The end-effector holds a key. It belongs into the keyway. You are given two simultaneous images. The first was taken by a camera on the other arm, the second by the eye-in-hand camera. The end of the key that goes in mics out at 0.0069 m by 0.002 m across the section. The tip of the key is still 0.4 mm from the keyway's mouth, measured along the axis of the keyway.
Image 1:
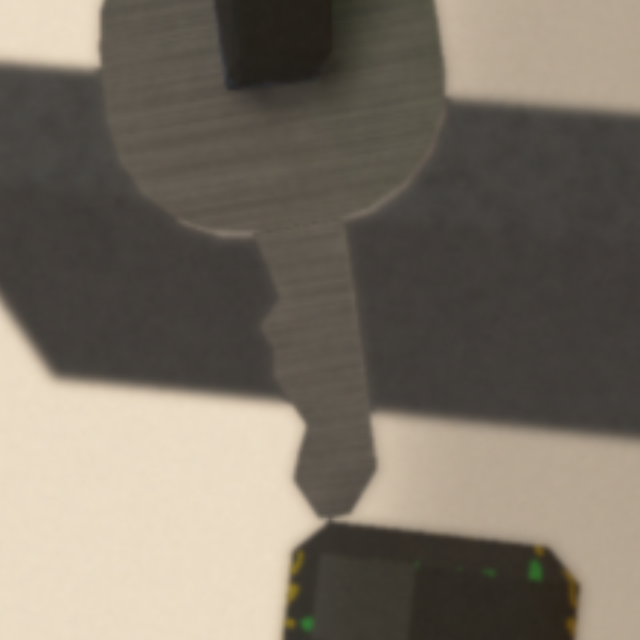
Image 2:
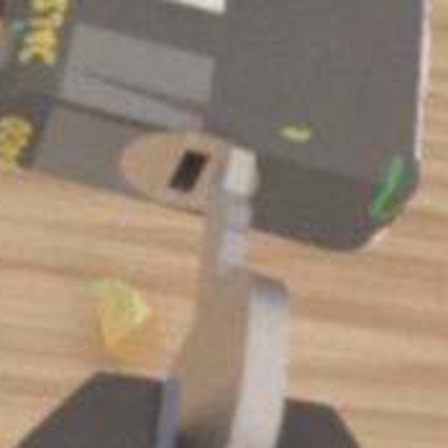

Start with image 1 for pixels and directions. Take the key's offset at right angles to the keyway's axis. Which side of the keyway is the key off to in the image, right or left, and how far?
Left, 6 mm
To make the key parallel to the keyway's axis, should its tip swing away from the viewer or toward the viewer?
Toward
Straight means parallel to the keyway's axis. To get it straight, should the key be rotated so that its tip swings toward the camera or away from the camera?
Toward the camera
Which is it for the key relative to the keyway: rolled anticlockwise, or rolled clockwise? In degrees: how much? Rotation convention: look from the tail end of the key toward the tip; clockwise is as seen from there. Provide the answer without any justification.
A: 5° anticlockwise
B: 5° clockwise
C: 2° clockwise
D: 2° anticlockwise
B
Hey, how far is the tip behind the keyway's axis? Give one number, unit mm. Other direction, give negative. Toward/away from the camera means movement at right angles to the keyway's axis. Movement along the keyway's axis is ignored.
3
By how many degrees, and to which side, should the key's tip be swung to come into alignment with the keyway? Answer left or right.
14 degrees, left
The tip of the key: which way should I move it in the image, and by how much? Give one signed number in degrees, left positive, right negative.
14°
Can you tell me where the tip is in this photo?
[334, 518]
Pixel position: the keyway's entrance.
[427, 534]
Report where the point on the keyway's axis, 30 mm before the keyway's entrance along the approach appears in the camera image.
[472, 106]
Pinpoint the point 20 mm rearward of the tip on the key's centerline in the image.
[295, 237]
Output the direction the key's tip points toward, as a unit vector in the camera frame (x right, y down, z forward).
[0.13, 0.99, -0.11]
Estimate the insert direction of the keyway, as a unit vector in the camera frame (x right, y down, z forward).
[-0.12, 0.99, -0.12]
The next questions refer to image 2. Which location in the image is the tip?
[235, 147]
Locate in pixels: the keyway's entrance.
[188, 171]
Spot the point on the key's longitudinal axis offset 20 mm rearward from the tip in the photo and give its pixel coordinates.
[218, 311]
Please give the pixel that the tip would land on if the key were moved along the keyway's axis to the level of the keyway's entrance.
[235, 143]
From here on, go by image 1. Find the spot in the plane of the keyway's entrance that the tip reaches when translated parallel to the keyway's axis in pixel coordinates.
[334, 523]
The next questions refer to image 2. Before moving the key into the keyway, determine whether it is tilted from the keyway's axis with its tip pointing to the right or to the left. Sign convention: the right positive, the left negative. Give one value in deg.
-1
